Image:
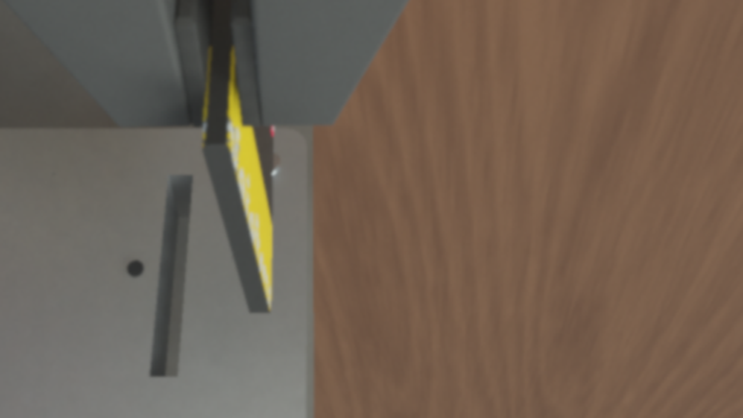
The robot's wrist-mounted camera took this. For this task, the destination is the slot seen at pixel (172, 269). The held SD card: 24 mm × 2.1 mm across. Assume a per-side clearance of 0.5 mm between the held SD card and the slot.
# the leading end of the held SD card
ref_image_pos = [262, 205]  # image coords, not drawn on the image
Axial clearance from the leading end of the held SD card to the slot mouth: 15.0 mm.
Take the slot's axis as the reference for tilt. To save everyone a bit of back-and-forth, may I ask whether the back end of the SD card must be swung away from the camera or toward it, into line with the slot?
Toward
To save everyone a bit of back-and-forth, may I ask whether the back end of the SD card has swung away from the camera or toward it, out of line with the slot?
Away
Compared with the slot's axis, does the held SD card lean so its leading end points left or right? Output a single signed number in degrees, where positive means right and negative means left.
3
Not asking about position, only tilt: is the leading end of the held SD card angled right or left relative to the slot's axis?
right
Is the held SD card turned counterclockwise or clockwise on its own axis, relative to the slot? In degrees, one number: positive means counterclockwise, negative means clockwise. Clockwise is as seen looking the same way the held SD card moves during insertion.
0
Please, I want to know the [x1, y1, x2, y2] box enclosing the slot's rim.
[149, 174, 193, 376]
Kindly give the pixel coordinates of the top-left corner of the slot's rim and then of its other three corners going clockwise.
[168, 174], [193, 174], [177, 376], [149, 376]
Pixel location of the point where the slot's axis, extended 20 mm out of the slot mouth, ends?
[150, 195]
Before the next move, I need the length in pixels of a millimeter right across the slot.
8.6
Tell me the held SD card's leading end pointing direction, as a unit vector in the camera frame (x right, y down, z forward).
[0.05, 0.61, 0.79]
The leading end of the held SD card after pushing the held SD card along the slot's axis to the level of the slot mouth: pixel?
[267, 259]
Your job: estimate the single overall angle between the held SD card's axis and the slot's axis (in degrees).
5
